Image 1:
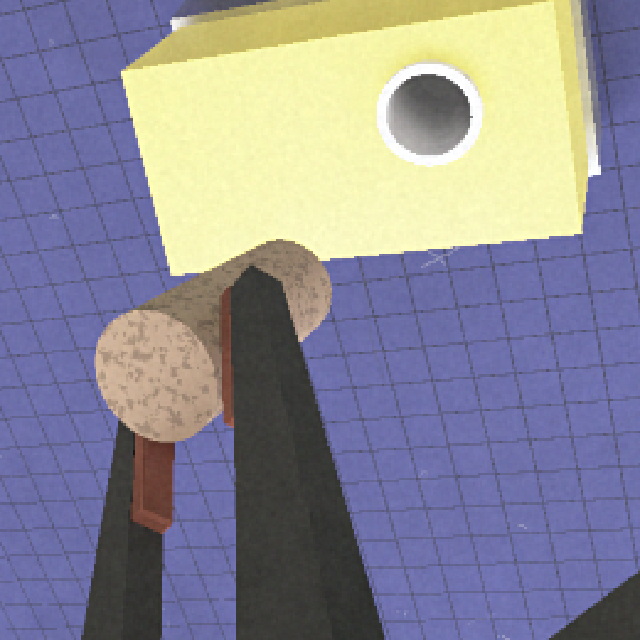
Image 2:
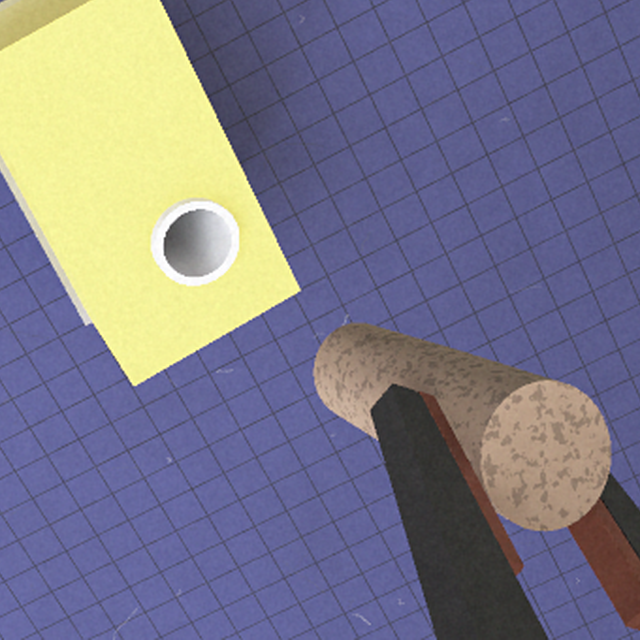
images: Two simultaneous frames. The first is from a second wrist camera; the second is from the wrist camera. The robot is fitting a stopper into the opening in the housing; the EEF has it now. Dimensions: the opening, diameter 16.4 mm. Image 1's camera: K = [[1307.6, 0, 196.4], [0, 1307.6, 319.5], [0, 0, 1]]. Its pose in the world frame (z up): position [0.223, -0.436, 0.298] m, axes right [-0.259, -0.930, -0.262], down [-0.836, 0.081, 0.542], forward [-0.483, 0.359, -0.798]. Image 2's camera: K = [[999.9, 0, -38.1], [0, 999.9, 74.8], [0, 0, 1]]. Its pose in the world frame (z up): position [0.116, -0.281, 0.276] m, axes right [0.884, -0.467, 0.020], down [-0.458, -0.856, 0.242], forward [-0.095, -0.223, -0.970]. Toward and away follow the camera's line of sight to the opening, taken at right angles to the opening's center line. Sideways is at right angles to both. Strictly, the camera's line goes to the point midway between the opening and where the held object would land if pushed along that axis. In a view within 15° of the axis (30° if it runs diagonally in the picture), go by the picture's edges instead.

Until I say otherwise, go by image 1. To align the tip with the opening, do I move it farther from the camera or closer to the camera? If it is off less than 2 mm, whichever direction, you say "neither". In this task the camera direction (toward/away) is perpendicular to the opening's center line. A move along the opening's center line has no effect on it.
closer
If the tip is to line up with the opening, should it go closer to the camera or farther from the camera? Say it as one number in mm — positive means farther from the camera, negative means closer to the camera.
-6.4
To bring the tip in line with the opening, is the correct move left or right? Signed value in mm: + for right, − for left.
+7.2
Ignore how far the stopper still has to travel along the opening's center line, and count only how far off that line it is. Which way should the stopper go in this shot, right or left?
It should go right.
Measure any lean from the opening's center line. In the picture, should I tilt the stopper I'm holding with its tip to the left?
Yes
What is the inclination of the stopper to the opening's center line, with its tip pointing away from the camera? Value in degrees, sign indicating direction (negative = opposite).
+1
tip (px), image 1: (285, 287)
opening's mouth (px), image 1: (428, 115)
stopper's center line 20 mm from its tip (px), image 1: (221, 330)
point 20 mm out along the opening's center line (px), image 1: (412, 148)
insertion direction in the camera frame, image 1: [0.29, -0.42, 0.86]
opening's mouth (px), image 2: (197, 243)
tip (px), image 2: (357, 370)
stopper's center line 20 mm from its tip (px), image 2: (444, 409)
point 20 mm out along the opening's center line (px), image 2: (232, 276)
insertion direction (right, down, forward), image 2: [-0.14, -0.18, 0.97]
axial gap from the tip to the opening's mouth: 77.8 mm
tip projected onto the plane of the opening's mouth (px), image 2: (176, 210)
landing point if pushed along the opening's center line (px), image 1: (380, 126)
